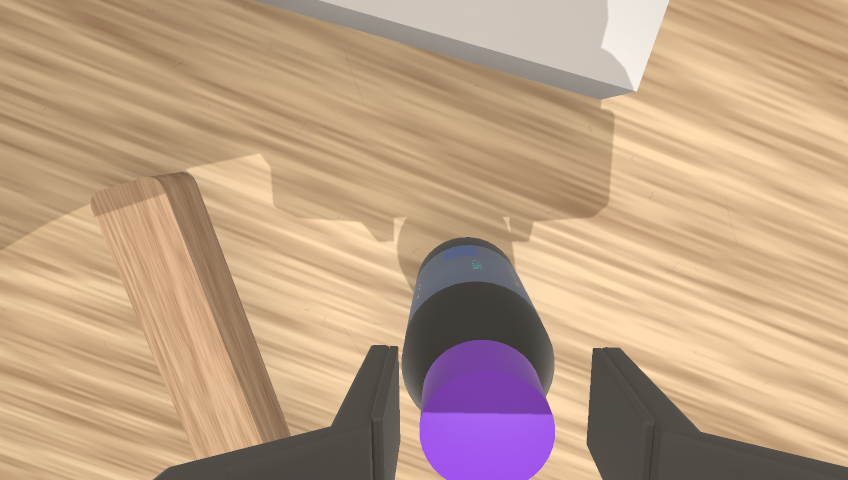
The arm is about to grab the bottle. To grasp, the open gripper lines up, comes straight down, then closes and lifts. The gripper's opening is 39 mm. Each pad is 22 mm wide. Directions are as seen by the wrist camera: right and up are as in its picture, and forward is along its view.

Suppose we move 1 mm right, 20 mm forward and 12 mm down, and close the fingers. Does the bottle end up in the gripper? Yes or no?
Yes

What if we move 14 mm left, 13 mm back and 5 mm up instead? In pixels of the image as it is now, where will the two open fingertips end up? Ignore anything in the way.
[317, 389] and [533, 391]

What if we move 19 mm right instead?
[489, 394] and [680, 396]
